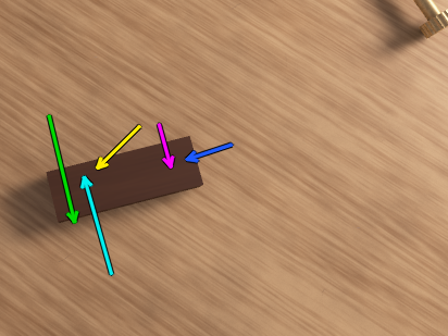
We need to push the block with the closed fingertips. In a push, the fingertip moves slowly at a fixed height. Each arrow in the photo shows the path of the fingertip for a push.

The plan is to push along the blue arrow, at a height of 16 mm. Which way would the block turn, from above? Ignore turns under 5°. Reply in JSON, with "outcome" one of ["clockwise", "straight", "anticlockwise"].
{"outcome": "straight"}
